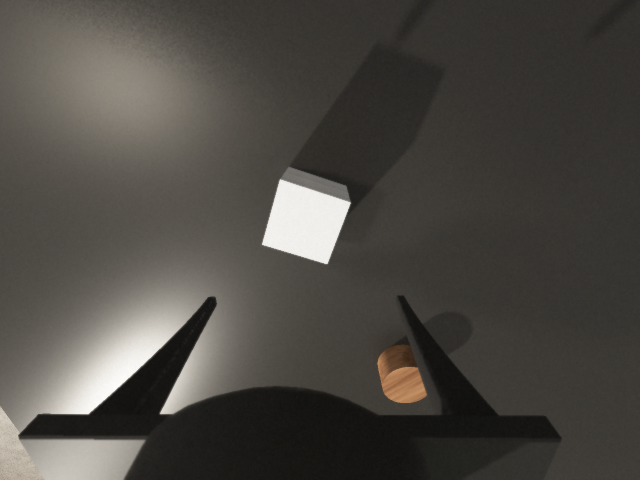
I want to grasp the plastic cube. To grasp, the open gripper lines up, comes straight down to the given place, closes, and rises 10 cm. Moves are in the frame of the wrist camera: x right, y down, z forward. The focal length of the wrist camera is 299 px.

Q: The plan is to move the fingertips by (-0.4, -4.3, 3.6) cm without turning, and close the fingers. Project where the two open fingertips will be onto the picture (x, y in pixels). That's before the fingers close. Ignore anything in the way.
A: (230, 210) and (371, 208)

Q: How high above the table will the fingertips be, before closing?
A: 1.2 cm

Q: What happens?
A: It's held firmly, and lifts cleanly.

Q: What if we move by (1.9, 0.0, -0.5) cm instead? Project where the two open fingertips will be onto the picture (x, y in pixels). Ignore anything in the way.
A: (256, 302) and (443, 301)

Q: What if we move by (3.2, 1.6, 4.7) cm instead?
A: (298, 311) and (430, 310)
